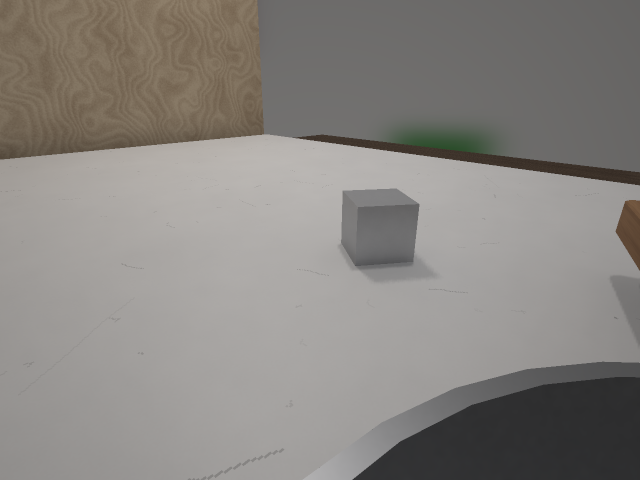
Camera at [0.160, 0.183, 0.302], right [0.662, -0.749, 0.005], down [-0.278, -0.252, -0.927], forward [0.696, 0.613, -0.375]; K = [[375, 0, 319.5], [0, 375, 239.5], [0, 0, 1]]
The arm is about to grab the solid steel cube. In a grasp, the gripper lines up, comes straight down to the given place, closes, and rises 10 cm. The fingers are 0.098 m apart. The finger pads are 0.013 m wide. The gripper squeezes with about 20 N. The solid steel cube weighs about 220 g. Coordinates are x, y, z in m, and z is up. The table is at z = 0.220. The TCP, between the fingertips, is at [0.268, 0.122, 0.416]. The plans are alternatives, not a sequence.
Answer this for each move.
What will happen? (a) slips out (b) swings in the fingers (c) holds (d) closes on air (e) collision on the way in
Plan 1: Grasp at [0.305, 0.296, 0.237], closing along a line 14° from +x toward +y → a
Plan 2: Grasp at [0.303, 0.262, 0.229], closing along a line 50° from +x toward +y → c
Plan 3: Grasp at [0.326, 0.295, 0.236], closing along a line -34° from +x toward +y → c
